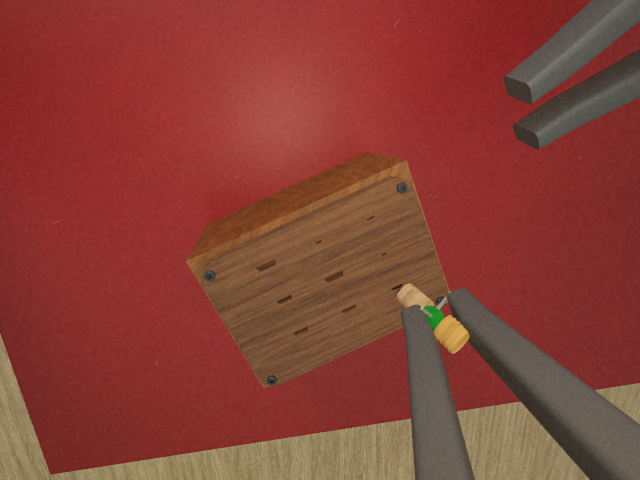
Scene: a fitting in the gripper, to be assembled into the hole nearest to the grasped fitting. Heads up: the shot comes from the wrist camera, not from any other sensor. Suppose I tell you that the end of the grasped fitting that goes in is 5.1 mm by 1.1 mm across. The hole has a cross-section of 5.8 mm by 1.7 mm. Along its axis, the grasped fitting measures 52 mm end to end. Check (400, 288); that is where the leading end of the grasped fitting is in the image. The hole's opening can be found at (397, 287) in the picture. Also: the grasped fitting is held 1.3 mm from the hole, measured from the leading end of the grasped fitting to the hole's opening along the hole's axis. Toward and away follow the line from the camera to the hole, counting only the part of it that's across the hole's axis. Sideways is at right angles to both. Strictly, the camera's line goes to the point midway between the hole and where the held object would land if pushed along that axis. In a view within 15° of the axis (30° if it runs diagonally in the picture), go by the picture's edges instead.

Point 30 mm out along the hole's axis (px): (422, 316)
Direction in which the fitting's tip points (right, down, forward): [-0.22, -0.26, 0.94]
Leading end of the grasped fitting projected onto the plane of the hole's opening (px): (399, 287)
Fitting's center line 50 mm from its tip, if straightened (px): (449, 344)

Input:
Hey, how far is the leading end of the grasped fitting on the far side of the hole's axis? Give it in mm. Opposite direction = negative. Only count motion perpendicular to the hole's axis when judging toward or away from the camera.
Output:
1

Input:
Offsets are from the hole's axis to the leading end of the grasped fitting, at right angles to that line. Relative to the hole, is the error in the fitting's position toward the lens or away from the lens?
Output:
Away from the lens

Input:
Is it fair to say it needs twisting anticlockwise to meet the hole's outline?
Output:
No

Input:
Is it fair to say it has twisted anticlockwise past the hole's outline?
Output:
Yes

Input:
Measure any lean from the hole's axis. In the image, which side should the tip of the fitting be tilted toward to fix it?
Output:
Right
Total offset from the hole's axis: 1 mm
